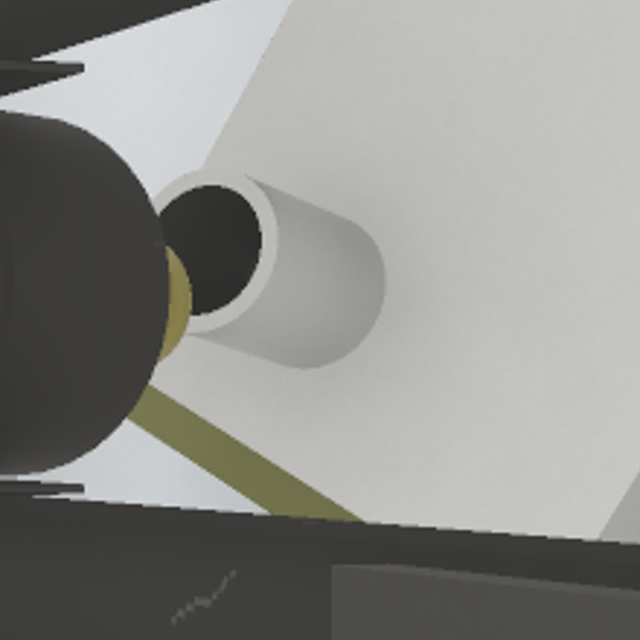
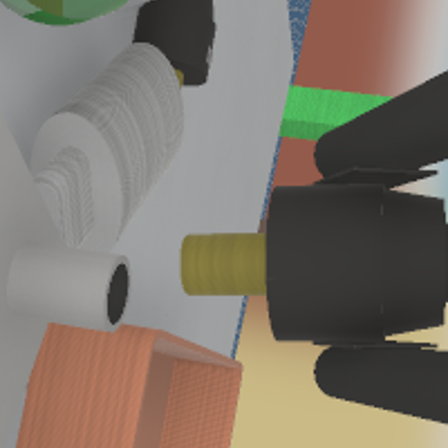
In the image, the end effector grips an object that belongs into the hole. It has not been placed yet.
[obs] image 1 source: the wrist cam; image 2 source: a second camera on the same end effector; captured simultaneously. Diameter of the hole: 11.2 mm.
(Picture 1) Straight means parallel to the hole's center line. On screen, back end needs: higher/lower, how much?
Higher, 8°

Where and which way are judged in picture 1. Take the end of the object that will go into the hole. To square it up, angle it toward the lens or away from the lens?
Toward the lens

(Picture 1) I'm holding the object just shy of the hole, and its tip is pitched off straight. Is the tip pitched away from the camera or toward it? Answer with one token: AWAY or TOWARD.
AWAY

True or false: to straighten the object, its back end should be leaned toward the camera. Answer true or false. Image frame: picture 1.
false

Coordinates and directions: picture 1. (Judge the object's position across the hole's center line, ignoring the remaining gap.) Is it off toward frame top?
No

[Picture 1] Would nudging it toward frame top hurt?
No

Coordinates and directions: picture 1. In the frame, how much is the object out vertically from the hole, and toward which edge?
6 mm, toward the bottom edge

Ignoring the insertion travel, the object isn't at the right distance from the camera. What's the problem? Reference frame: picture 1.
It's too close to the camera.

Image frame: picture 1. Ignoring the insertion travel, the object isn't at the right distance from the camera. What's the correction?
Move it farther from the camera.
